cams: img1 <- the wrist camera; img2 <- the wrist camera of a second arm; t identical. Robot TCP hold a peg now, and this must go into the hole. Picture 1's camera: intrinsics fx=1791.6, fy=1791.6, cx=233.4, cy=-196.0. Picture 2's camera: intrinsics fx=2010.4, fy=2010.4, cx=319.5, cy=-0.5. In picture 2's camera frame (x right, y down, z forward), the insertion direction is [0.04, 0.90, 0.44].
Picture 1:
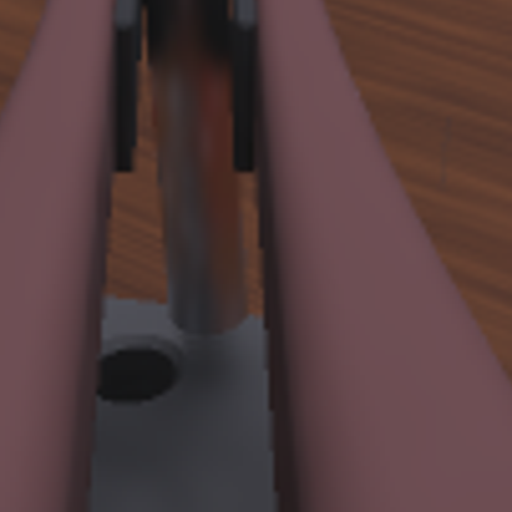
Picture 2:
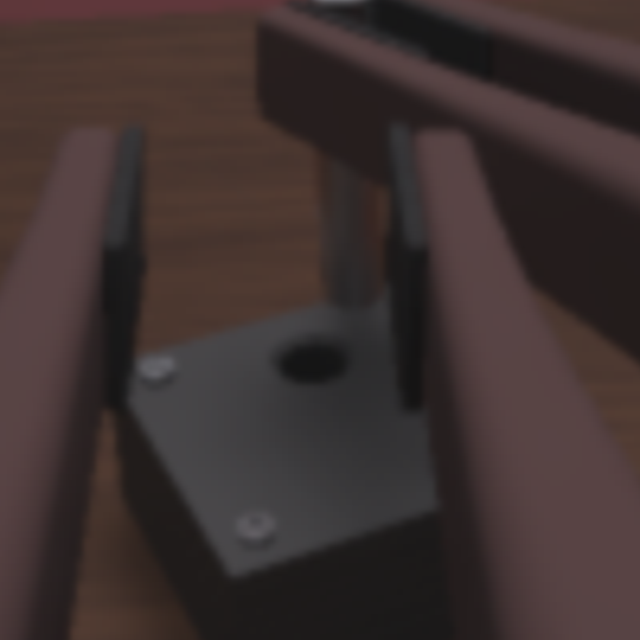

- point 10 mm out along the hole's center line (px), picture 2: (309,298)
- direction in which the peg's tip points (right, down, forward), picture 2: [0.04, 0.90, 0.44]
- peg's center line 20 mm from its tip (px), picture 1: (197,153)
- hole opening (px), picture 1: (132,367)
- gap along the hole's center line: 6 mm

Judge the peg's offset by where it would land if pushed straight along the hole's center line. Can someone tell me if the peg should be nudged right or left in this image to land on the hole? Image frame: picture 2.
It should be nudged left.

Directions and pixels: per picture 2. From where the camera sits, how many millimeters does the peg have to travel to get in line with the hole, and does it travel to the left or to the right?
6 mm, to the left
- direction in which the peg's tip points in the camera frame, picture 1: [0.06, 0.93, 0.36]
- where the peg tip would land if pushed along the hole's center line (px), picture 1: (212,356)
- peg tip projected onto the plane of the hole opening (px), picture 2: (354,328)
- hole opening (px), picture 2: (312,358)
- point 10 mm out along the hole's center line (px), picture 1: (125,291)

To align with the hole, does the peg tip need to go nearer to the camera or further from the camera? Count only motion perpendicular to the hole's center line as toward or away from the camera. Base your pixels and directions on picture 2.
nearer

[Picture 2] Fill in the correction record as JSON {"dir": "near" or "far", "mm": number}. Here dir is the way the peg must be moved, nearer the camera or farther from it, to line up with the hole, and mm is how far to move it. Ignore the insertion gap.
{"dir": "near", "mm": 7}
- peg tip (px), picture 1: (209,310)
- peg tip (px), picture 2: (353,292)
